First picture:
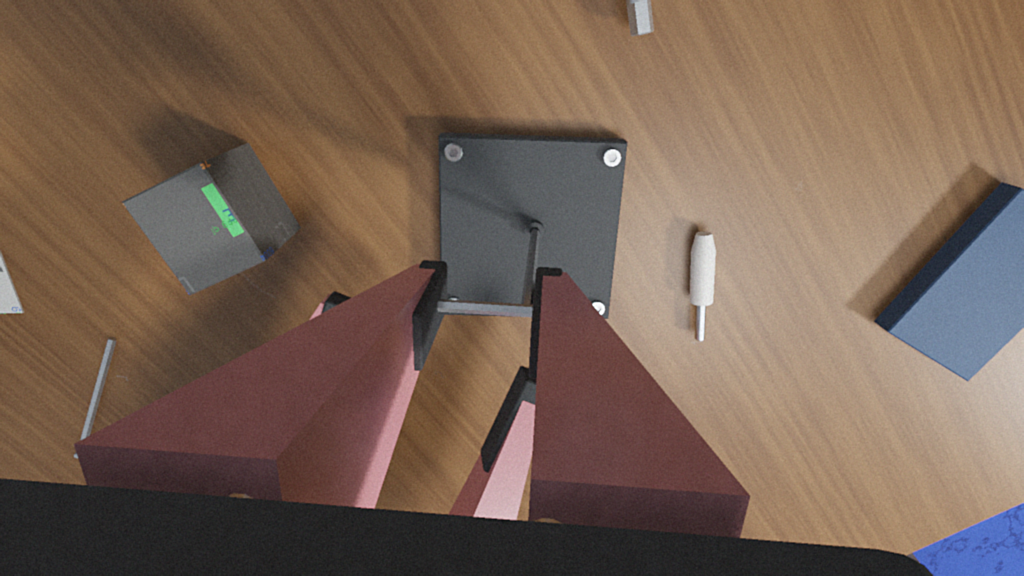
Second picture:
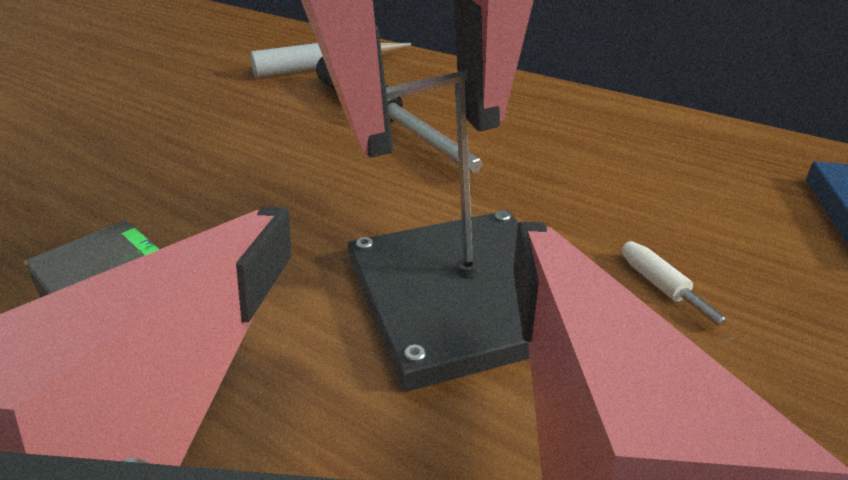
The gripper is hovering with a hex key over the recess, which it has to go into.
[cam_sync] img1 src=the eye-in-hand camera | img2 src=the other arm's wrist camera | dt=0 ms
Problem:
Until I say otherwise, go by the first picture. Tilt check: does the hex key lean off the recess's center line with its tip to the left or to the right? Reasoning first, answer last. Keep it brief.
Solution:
Tip at (535, 233)
50 mm back along its center line: (529, 284)
If it were straight, that would be at (543, 284)
The difference has a component of 14.0 px to the left
At about 3.38 px/mm, that's 14.0 / 3.38 = 4.1 mm
Its rear end leans asin(4.1 / 50) = 5° that way, so its tip points to the right
Answer: right
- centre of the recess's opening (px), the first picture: (534, 231)
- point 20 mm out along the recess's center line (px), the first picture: (537, 249)
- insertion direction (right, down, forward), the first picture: [-0.01, -0.39, 0.92]
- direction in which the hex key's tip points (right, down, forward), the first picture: [0.07, -0.39, 0.92]
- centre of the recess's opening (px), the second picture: (467, 263)
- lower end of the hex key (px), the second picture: (468, 259)
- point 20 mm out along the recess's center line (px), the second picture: (470, 216)
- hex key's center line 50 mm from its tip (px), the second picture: (462, 133)
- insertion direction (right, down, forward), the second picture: [0.00, 0.81, 0.58]
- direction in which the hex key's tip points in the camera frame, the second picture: [0.08, 0.79, 0.61]
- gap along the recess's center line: 1.8 mm
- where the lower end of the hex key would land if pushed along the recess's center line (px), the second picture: (468, 263)
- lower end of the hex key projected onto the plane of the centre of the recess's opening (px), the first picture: (535, 231)

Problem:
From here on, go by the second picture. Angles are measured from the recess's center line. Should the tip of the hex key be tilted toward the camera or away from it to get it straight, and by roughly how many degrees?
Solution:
Toward the camera, 2°

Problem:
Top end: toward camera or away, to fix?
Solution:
away
